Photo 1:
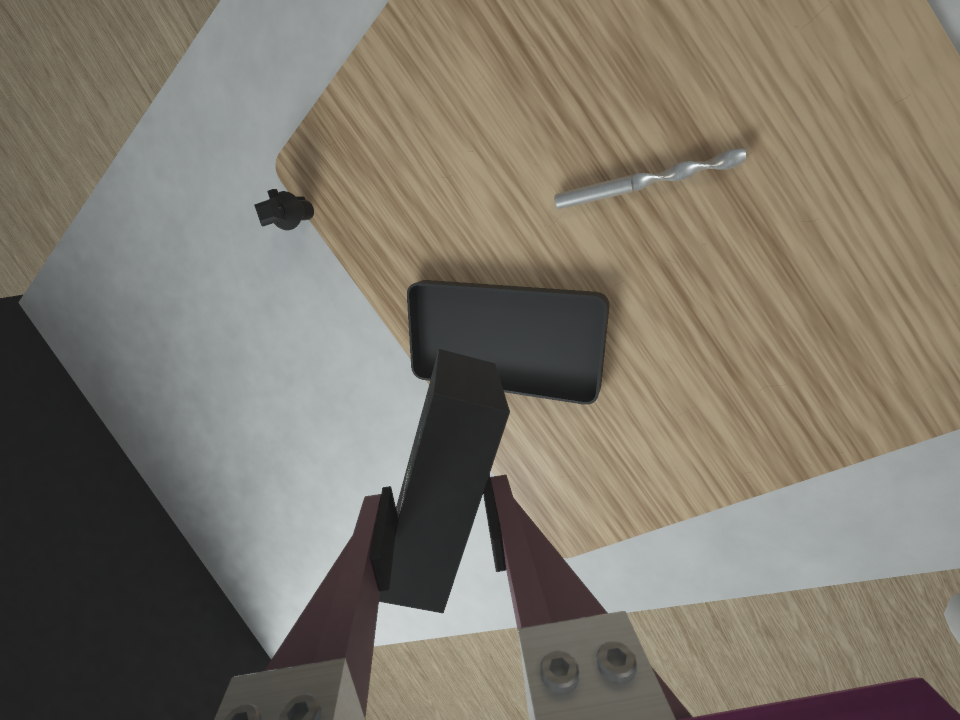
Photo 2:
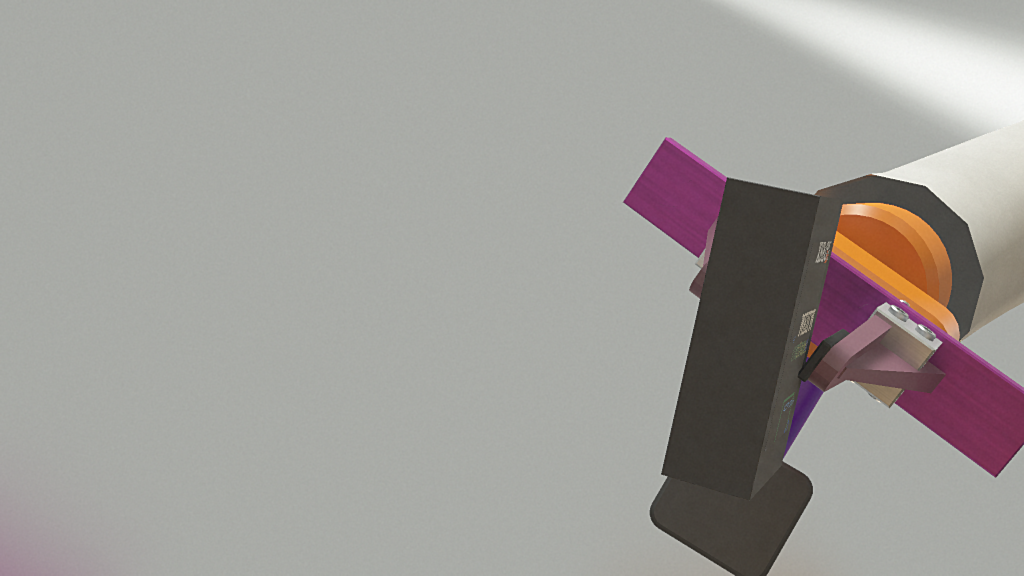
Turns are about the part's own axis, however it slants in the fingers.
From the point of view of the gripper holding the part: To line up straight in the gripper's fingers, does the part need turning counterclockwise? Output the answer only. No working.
Yes

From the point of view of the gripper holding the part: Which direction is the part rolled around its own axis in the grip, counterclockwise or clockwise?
Clockwise

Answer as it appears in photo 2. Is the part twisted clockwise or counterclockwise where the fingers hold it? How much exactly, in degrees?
Counterclockwise, 23 degrees
